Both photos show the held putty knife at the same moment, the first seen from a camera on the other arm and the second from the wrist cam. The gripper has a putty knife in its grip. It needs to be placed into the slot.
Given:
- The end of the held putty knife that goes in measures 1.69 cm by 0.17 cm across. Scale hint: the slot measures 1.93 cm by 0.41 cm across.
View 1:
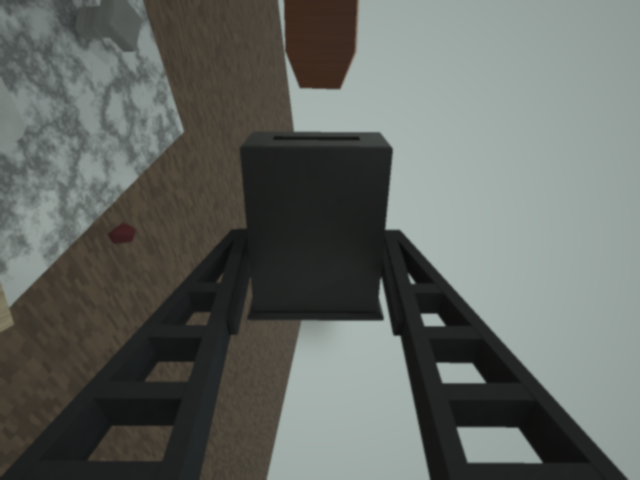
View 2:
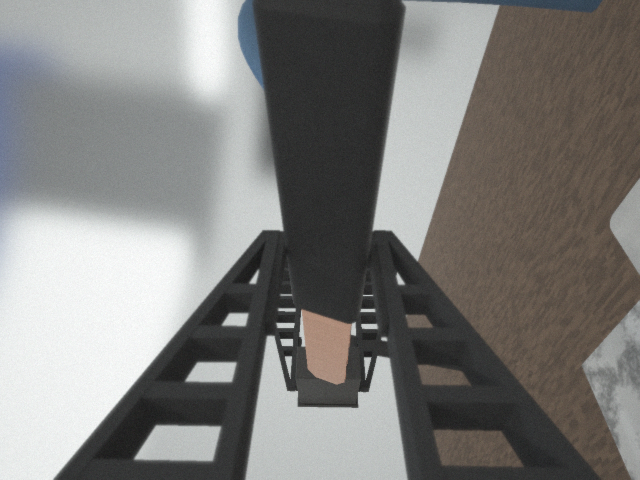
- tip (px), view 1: [319, 88]
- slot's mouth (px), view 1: [316, 138]
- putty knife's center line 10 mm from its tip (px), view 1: [320, 41]
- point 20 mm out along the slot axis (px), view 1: [317, 36]
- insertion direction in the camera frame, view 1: [0.00, 0.89, 0.45]
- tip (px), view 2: [326, 379]
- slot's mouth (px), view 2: [328, 362]
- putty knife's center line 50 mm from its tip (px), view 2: [326, 331]
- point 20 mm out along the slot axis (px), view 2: [328, 345]
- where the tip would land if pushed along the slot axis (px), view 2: [326, 386]
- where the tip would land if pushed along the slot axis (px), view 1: [319, 128]
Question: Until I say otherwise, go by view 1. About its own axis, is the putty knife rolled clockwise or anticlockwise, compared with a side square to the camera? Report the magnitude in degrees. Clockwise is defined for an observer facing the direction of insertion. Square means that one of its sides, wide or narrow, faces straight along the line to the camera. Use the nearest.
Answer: clockwise, 19°
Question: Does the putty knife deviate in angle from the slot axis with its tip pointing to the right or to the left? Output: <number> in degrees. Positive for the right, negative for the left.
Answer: 0
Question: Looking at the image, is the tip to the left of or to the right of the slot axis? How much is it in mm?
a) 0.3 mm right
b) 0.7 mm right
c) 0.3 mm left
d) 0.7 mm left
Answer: b
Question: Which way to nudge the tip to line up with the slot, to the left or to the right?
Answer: left
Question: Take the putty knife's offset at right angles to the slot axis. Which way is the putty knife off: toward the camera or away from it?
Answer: Away from the camera, 11.8 mm.
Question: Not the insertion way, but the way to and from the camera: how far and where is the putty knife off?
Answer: 11.8 mm too far from the camera
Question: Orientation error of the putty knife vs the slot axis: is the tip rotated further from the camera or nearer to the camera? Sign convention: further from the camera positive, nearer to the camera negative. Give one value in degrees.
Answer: 0
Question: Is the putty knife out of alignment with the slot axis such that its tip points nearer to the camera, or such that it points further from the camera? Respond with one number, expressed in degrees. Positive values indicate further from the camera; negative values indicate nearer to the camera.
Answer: 0
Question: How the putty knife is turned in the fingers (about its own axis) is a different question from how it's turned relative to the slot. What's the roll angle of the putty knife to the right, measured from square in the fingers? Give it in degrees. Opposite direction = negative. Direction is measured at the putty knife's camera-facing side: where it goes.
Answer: -19
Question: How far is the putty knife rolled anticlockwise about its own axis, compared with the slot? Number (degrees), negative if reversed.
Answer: -19
